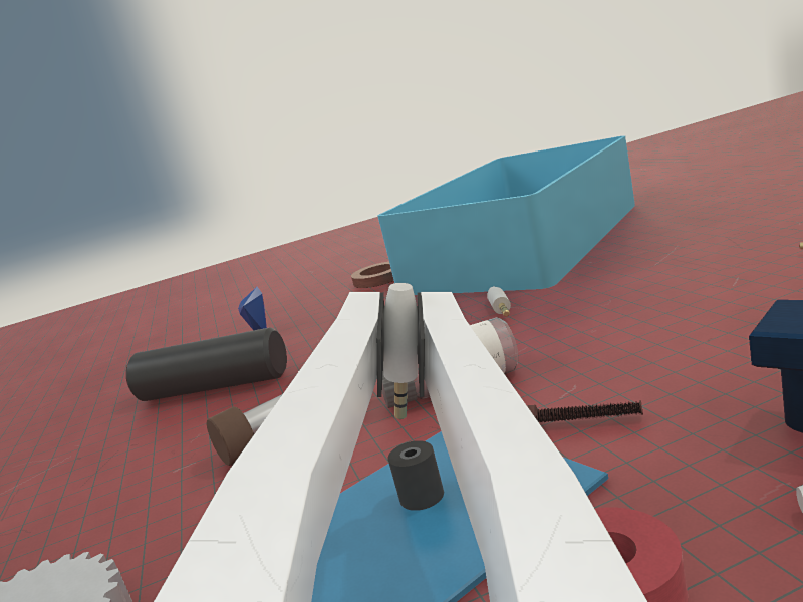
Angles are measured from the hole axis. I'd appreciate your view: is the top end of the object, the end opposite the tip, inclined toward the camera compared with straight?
Yes
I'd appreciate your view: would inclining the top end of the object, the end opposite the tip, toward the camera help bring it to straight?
No
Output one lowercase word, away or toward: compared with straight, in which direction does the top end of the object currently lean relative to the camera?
toward
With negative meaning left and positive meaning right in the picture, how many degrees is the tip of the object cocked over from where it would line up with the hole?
-13°
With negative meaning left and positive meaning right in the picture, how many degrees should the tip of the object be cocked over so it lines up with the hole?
13°
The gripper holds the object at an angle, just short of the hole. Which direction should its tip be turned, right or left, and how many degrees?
Right, 13 degrees
